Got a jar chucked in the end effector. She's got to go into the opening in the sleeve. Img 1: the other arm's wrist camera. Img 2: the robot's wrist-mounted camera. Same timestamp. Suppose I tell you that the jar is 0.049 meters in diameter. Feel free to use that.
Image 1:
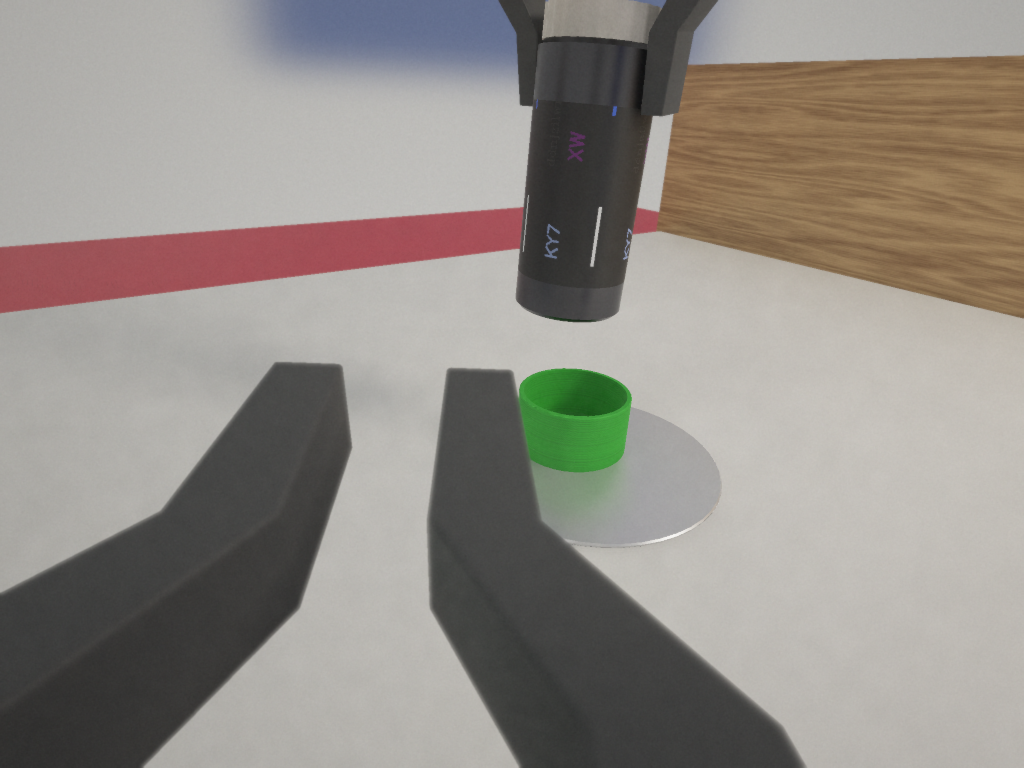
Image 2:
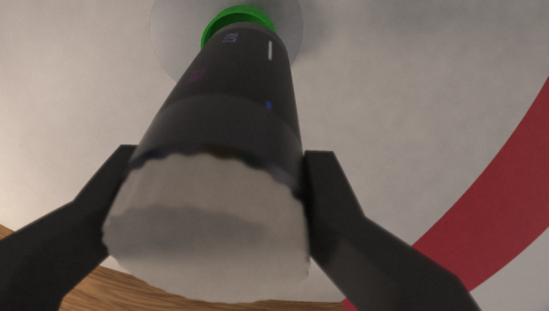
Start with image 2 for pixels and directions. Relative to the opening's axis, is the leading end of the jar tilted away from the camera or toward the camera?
toward
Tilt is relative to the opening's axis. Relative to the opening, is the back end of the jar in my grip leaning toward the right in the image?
No
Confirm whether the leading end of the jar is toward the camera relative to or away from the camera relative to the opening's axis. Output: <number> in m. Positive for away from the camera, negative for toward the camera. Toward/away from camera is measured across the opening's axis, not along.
-0.0048
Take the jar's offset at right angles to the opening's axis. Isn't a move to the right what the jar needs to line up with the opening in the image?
No
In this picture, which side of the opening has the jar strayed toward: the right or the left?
It has strayed toward the right.
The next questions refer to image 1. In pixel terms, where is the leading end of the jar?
[566, 306]
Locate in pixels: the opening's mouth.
[575, 391]
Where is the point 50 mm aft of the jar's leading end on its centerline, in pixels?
[581, 195]
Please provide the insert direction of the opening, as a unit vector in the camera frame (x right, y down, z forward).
[-0.04, 0.90, 0.44]
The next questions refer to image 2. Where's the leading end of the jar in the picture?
[245, 62]
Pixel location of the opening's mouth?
[238, 47]
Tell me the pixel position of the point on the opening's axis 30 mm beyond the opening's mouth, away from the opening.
[235, 60]
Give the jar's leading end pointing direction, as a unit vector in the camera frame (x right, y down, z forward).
[-0.01, -0.65, 0.76]
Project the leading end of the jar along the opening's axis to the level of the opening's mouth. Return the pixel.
[248, 43]
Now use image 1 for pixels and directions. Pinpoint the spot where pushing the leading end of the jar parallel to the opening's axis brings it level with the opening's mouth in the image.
[559, 389]
